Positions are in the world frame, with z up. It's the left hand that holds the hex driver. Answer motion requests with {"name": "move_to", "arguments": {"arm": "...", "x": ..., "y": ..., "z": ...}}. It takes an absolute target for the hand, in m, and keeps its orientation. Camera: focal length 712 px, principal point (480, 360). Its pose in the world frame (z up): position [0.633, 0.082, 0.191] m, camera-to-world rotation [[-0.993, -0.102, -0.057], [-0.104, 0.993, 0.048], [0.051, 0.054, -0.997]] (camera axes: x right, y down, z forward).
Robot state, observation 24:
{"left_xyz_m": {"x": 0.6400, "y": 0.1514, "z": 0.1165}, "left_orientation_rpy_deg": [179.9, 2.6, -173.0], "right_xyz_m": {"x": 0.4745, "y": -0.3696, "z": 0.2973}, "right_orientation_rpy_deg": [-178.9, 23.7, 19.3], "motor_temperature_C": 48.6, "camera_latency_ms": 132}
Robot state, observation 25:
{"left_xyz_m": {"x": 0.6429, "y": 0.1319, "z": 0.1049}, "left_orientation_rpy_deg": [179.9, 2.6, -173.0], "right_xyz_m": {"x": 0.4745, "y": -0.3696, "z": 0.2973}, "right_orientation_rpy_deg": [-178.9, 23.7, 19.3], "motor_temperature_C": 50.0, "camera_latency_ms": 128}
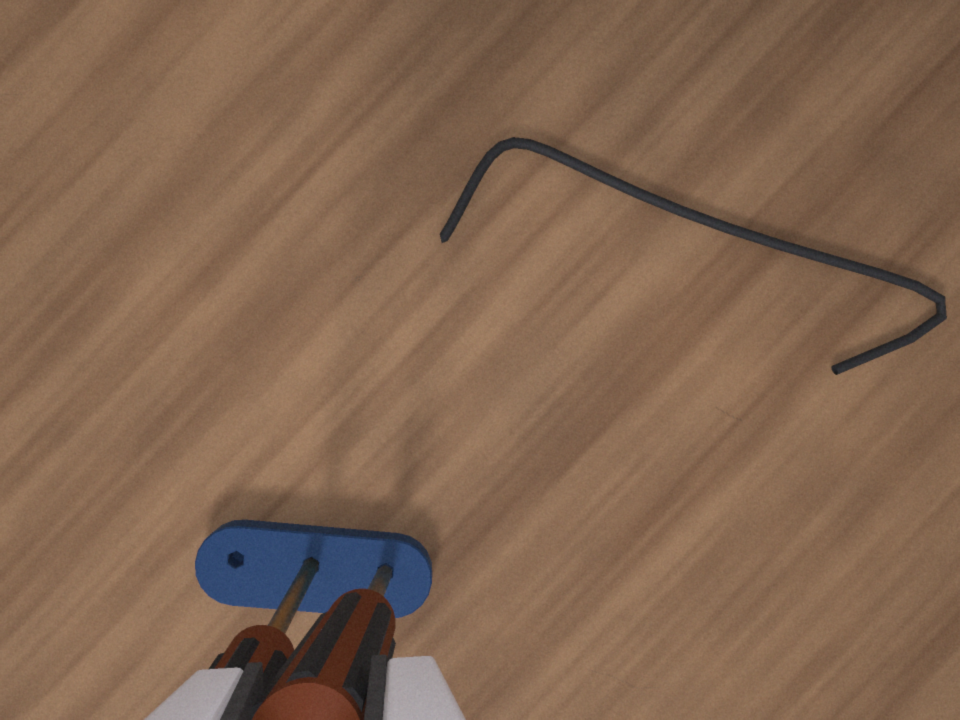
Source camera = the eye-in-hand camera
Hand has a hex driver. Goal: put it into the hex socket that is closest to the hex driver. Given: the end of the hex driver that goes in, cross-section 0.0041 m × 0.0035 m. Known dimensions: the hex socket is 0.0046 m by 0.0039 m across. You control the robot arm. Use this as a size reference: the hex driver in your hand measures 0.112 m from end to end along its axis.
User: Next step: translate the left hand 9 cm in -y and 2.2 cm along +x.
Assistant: {"name": "move_to", "arguments": {"arm": "left", "x": 0.6649, "y": 0.0419, "z": 0.1049}}
